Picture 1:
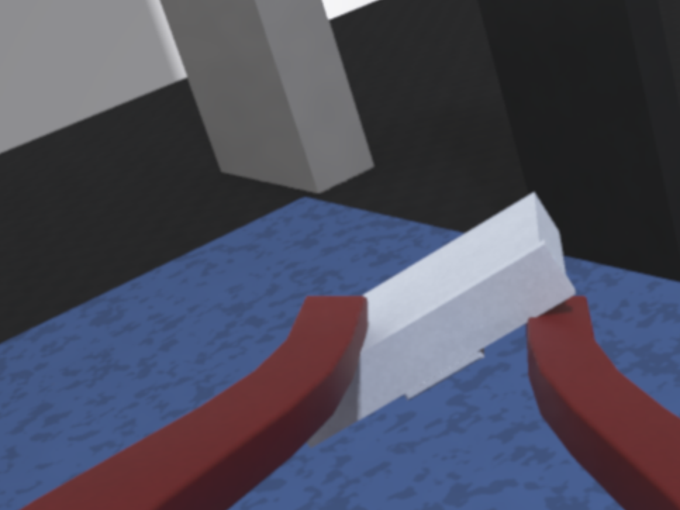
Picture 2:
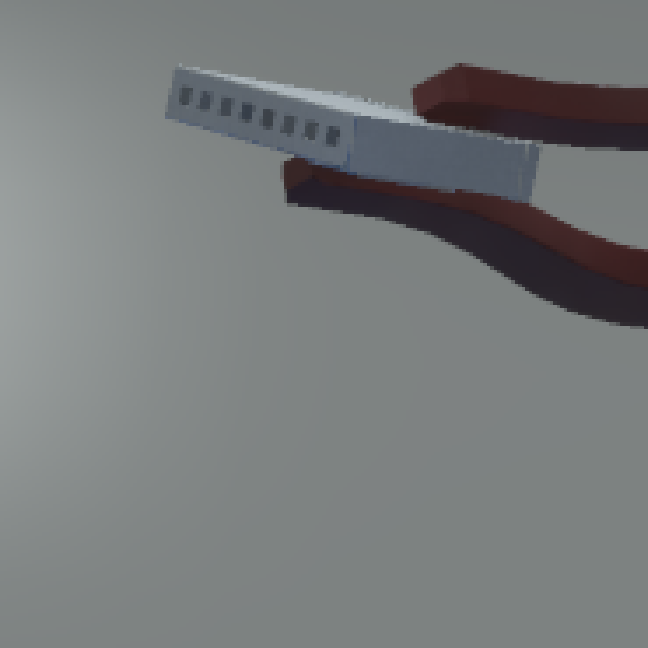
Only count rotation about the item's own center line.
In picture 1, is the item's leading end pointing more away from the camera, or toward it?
Away

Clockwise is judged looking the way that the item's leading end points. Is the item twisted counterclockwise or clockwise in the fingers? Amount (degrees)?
Counterclockwise, 32 deg

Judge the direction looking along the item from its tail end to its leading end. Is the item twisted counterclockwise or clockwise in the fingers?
Counterclockwise
